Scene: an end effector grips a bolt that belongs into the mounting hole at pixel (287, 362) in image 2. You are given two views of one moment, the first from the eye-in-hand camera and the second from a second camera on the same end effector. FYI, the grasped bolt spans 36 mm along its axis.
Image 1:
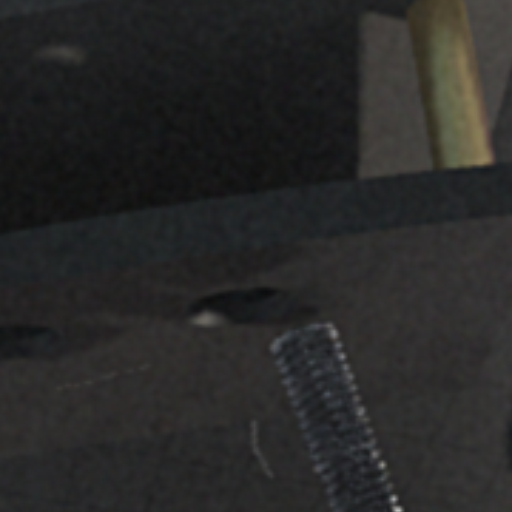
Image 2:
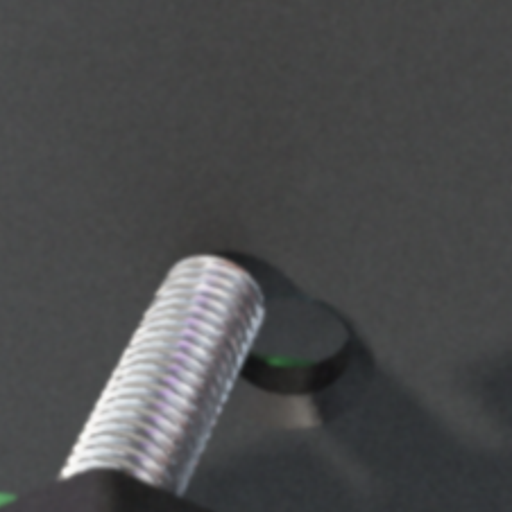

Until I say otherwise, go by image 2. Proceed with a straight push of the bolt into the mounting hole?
Not yet. Tilt the bolt's tail end 11 deg right, pivoting on its tip. Shift the bolt 4.5 mm right and 5.4 mm away from the camera. Then slide it straight in.
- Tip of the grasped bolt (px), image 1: (301,334)
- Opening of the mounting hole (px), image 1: (240,307)
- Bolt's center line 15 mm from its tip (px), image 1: (359,493)
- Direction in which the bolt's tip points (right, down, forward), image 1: [-0.35, -0.93, 0.14]
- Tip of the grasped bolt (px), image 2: (214,296)
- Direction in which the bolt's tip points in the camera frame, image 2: [0.35, -0.56, 0.75]
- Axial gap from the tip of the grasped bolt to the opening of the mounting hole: 1.7 mm
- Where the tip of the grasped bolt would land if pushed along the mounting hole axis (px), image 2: (217,279)
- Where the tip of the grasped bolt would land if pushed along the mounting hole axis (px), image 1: (298,316)

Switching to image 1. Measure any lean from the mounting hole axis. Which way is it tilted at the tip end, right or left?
left

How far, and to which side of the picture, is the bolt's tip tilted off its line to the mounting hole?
11° to the left
